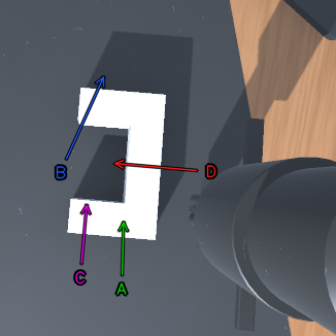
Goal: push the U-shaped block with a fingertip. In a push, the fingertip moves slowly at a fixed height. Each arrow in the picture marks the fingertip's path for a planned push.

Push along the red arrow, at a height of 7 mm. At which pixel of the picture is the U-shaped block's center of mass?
(124, 164)

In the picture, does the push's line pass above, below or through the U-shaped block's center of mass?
Through it

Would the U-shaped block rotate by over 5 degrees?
No.
